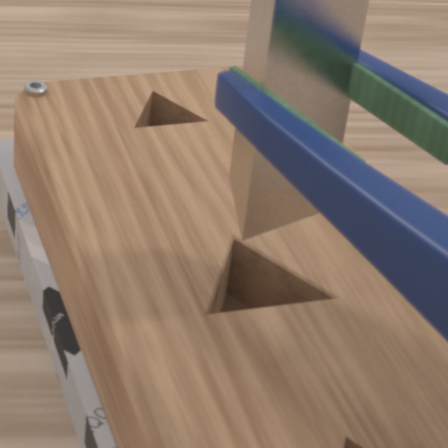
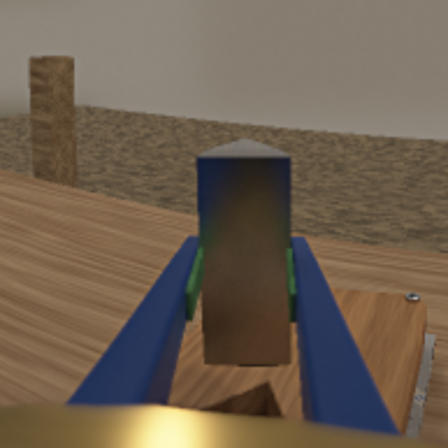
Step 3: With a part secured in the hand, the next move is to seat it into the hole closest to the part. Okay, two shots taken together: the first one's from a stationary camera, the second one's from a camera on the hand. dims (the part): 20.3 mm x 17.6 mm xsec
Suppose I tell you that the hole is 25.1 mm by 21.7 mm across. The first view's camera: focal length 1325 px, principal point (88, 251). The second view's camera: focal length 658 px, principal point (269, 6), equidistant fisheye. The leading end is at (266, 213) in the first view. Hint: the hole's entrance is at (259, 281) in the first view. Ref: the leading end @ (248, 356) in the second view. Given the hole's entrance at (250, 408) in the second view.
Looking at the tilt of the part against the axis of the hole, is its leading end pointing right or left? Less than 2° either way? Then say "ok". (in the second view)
ok
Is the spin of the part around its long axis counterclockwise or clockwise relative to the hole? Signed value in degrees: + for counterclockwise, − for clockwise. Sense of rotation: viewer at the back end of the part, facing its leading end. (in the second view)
18
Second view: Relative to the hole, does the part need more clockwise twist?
Yes.
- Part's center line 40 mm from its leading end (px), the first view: (295, 16)
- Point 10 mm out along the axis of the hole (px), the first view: (265, 238)
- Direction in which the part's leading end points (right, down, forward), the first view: [-0.04, 0.80, 0.60]
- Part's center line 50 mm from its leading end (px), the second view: (244, 162)
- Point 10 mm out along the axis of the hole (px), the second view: (249, 376)
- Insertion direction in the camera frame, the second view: [0.00, 1.00, 0.00]
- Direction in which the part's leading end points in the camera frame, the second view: [0.01, 1.00, 0.00]
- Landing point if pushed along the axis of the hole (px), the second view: (248, 407)
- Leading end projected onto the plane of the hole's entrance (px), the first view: (255, 279)
